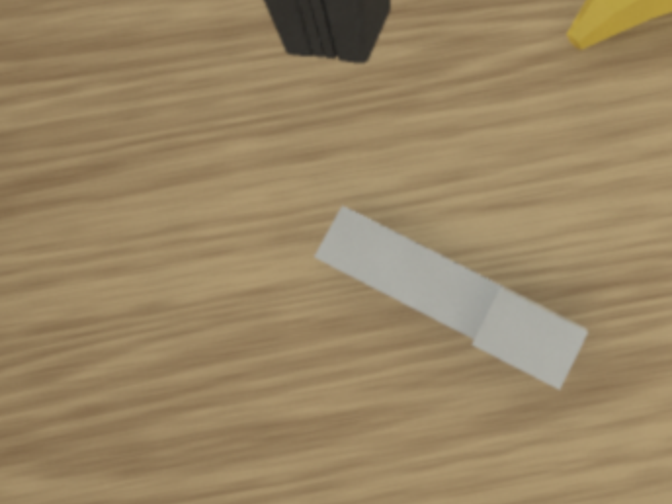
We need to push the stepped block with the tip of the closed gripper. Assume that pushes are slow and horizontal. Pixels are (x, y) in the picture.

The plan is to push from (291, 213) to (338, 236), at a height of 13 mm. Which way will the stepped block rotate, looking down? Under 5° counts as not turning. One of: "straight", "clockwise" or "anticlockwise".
straight

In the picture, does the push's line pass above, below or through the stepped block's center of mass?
Through it

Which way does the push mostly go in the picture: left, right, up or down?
right
